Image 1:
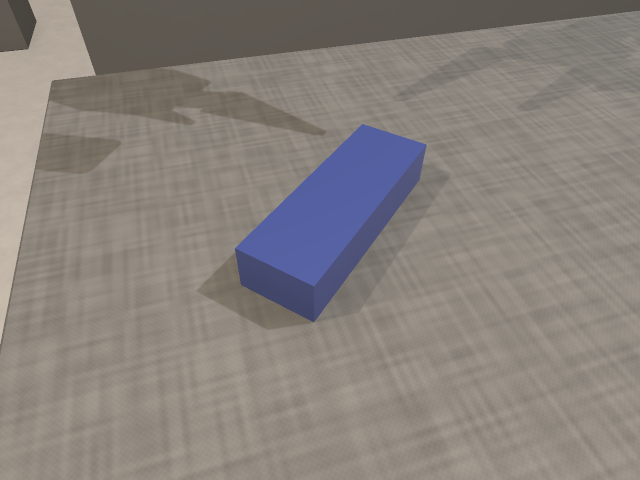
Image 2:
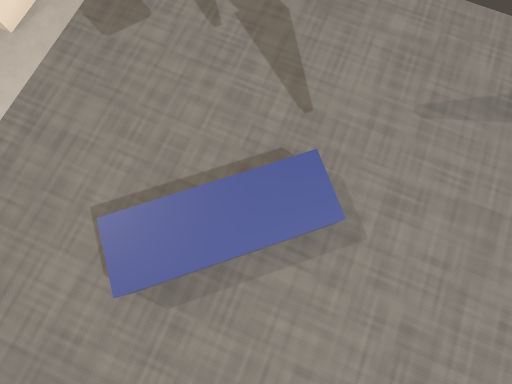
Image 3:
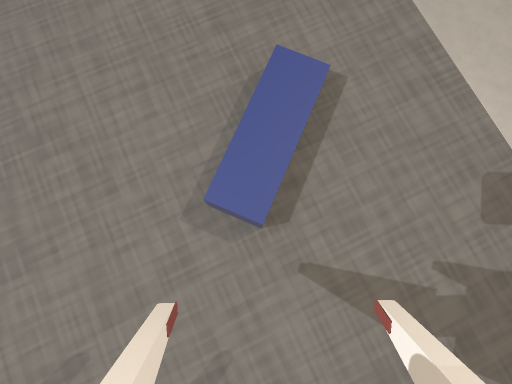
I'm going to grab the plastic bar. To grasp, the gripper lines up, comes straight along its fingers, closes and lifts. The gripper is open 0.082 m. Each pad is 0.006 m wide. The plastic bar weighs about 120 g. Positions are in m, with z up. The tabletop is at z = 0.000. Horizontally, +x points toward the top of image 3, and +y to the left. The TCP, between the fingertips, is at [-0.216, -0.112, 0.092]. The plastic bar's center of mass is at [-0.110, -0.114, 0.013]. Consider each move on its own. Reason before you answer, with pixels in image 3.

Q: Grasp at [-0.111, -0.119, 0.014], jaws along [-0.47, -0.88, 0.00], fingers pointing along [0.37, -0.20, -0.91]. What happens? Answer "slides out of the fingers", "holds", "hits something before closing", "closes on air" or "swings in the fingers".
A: Open fingertips: [226, 112] and [328, 163]
Their height above the table: 0.014 m
Way in: clear.
The fingers overlap it by 0.015 m from their tips.
Width at the pads: 0.042 m
Once gripped, the pads press on it head-on.
Weight: about 120 g
Center of mass: [269, 136]
The pads can hold that.
Answer: holds

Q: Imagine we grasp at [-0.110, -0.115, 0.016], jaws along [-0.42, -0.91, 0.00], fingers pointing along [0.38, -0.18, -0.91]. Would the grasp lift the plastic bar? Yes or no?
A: Open fingertips: [218, 112] and [323, 159]
Their height above the table: 0.016 m
Way in: clear.
The fingers overlap it by 0.012 m from their tips.
Width at the pads: 0.041 m
Once gripped, the pads press on it head-on.
Weight: about 120 g
Center of mass: [269, 136]
The pads can hold that.
Answer: Yes

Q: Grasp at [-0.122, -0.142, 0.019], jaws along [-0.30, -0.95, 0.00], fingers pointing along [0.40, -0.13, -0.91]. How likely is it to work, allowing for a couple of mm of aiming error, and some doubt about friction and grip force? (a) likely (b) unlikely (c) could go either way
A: Open fingertips: [253, 132] and [366, 166]
Their height above the table: 0.019 m
Way in: a finger hits the plastic bar at [250, 136].
Answer: b

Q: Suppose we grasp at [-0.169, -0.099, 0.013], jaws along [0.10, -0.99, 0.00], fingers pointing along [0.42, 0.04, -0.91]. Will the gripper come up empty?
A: Open fingertips: [187, 223] and [307, 212]
Their height above the table: 0.013 m
Way in: clear.
The fingers overlap it by 0.014 m from their tips.
They only catch its edge, so the first finger pushes it aside.
Answer: Yes.
